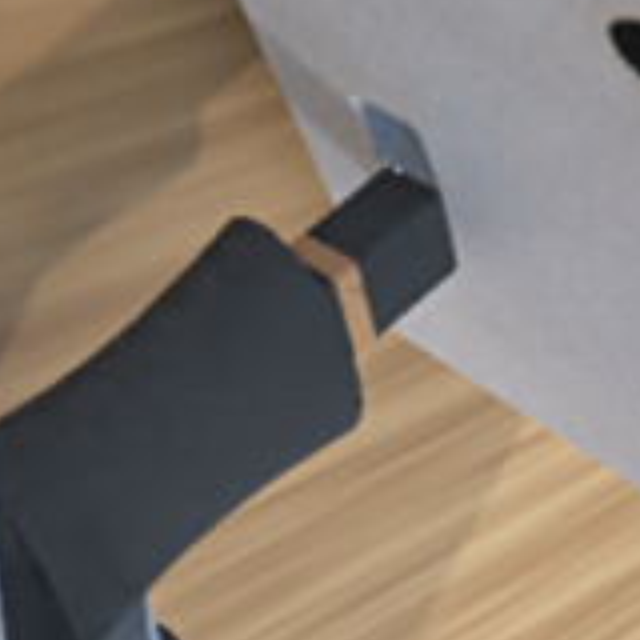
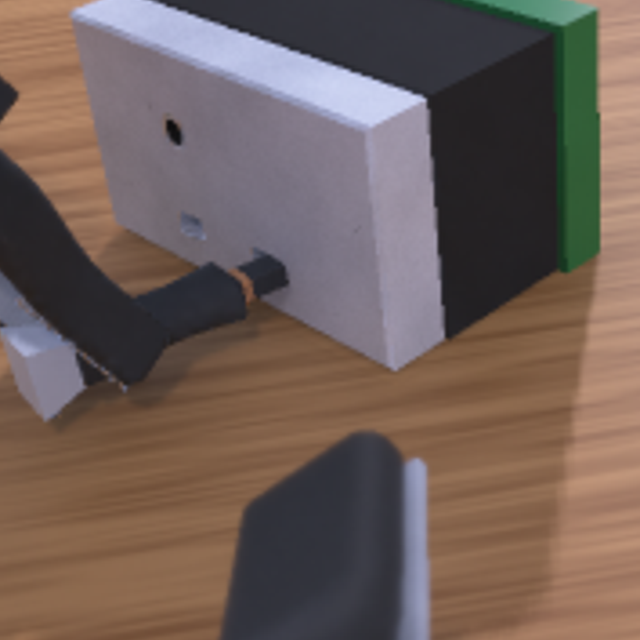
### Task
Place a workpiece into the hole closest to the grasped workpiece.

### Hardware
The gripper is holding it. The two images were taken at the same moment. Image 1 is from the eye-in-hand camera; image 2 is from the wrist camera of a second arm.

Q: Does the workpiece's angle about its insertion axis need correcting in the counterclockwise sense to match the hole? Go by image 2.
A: No.
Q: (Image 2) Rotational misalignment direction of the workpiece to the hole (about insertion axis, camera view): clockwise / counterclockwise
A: counterclockwise
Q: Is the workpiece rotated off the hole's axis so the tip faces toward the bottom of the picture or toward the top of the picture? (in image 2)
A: down
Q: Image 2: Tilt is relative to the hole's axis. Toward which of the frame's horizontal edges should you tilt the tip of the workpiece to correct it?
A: Toward the top edge
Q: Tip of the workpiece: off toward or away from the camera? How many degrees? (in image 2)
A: Toward, 10°
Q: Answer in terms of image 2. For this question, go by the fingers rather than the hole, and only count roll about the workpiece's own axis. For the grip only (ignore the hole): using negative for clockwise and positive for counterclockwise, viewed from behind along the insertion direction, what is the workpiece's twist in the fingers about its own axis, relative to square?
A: -14°
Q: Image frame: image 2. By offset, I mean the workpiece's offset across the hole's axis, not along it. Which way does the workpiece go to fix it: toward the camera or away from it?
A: Away from the camera, 5.6 mm.
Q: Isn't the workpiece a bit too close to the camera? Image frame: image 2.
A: Yes
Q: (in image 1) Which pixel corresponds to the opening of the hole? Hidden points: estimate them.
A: [396, 145]
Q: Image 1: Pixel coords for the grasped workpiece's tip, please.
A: [422, 217]
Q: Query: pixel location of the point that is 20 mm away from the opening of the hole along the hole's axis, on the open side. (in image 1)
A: [190, 368]
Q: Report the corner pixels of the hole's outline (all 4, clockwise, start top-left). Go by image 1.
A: [350, 93], [415, 128], [442, 196], [378, 160]
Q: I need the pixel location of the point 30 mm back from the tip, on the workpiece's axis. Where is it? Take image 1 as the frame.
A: [87, 498]
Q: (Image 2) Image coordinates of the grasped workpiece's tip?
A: [278, 269]
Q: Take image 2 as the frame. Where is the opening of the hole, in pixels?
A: [265, 263]
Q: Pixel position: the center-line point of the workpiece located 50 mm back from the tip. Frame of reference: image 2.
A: [47, 364]
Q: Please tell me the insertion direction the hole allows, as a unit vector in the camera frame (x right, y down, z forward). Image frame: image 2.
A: [0.71, -0.44, 0.55]
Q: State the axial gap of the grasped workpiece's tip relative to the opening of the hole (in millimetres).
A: 1.2 mm
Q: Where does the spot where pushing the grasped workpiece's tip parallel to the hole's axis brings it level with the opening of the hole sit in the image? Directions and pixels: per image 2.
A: [283, 267]
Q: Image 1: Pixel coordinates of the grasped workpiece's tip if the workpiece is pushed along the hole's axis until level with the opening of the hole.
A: [433, 204]
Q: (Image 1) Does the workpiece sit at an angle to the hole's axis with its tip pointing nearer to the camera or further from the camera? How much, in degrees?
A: further, 10°
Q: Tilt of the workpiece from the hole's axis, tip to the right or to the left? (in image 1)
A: right
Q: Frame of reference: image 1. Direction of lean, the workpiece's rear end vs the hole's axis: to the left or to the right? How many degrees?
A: left, 7°
